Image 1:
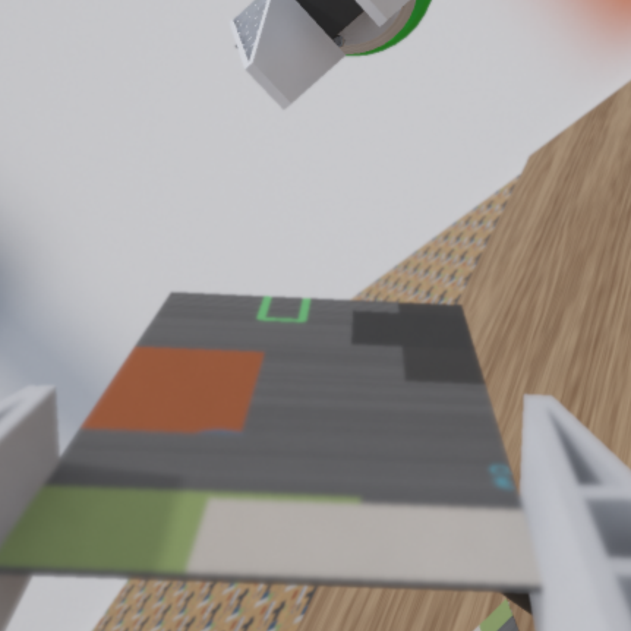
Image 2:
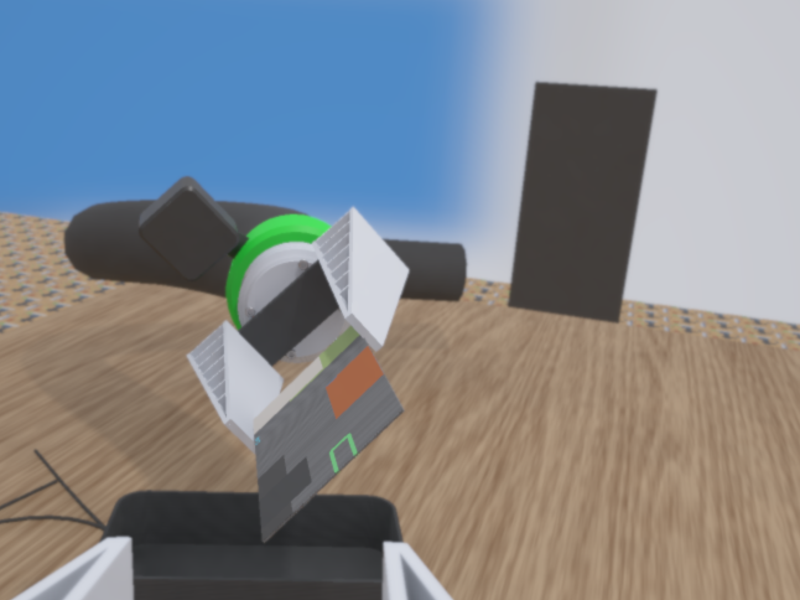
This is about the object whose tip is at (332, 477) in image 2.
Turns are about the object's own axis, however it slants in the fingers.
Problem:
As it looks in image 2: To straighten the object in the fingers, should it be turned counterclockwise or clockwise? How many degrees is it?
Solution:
Clockwise, 2 degrees

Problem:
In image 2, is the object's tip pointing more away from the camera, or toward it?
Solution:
Toward

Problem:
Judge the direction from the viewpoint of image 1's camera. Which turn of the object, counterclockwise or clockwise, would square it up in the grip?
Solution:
Counterclockwise

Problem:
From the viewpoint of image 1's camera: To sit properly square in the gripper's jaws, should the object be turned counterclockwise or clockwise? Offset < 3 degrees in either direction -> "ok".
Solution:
ok

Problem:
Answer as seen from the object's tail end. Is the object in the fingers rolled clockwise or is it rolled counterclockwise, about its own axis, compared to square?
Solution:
Clockwise
